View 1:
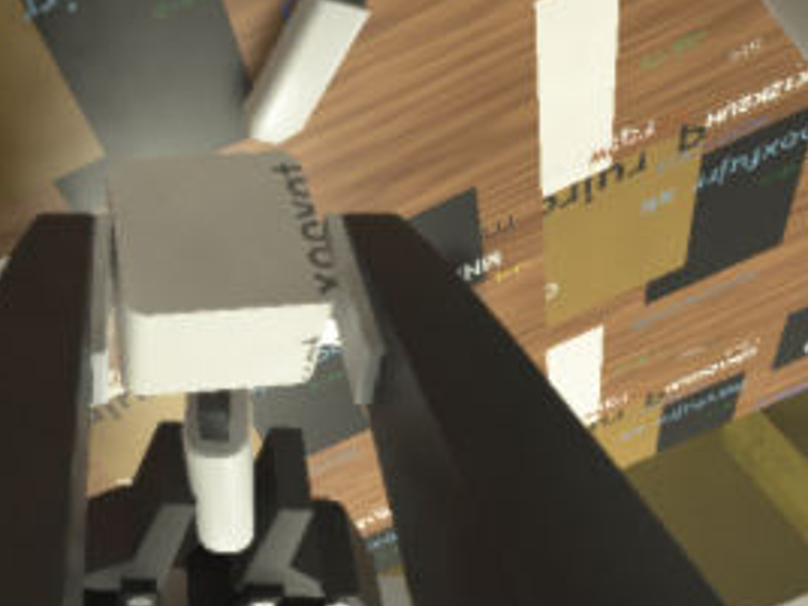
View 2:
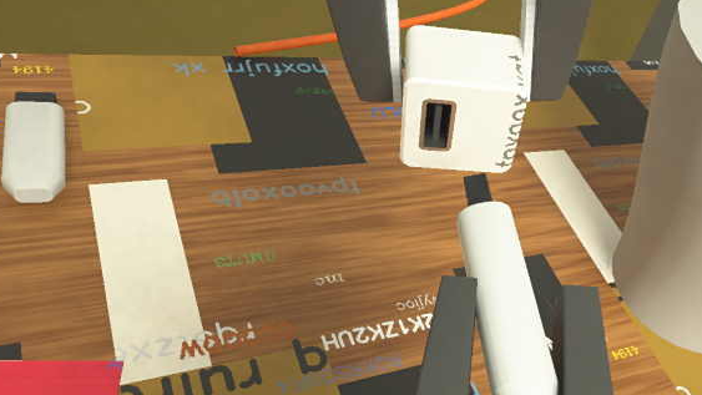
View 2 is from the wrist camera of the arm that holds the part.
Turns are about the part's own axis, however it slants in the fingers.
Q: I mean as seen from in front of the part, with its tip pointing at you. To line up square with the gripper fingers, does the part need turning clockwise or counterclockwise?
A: counterclockwise

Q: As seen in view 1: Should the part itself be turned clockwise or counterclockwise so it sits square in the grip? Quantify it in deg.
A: counterclockwise, 7°

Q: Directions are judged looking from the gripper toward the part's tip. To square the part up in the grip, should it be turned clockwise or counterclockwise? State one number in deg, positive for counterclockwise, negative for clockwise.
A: -7

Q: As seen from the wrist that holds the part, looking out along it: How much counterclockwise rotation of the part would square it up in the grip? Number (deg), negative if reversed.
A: -7
